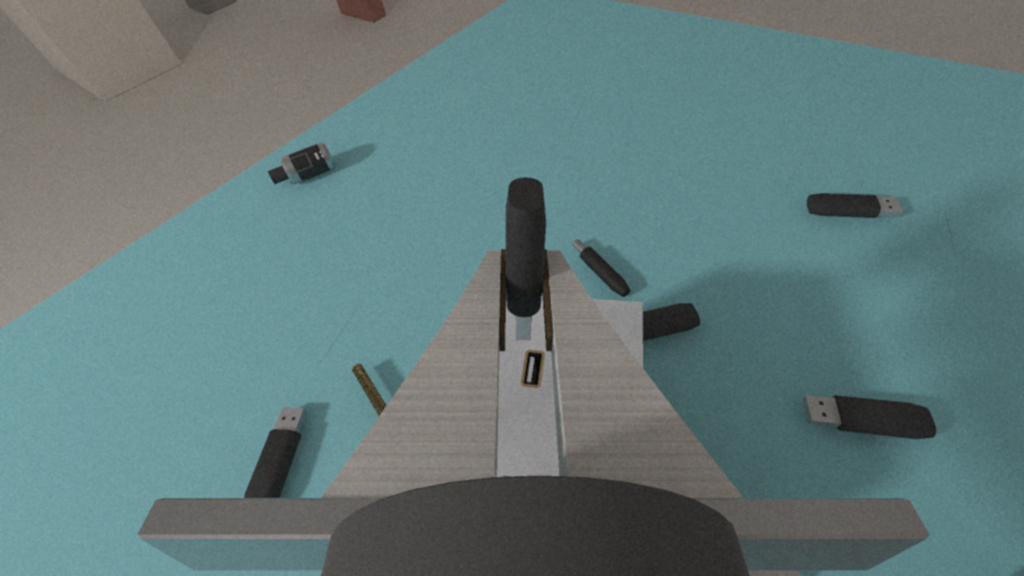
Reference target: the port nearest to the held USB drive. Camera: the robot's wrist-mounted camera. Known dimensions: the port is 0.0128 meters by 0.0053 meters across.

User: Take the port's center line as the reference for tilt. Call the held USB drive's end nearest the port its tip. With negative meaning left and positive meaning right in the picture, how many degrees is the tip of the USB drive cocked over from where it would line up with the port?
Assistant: -7°
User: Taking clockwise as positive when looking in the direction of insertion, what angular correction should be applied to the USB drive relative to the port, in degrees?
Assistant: 10°
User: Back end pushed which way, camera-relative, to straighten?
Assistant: Toward the camera.
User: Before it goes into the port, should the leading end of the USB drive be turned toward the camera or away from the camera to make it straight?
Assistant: away
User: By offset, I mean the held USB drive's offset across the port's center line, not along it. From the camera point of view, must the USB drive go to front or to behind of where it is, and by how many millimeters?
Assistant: To behind, 2.6 mm
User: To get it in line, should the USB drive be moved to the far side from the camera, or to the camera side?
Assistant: To the far side from the camera, 2.6 mm.
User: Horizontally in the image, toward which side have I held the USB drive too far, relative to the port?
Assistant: The left.
